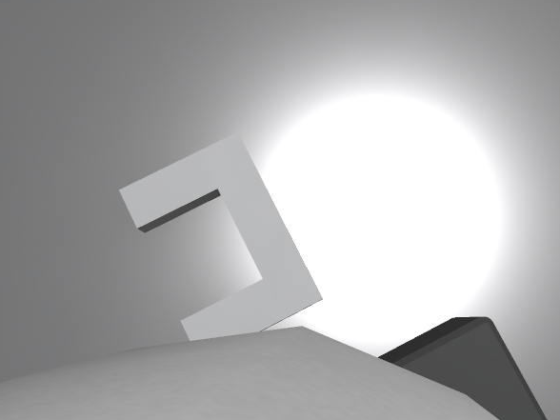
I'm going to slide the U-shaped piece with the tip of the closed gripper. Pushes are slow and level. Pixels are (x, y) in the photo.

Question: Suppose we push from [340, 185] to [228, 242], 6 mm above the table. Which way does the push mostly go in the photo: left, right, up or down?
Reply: left

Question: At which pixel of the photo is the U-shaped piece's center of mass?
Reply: [232, 239]

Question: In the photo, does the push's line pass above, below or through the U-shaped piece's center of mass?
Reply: Through it

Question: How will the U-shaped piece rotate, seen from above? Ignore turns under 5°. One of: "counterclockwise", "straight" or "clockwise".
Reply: straight
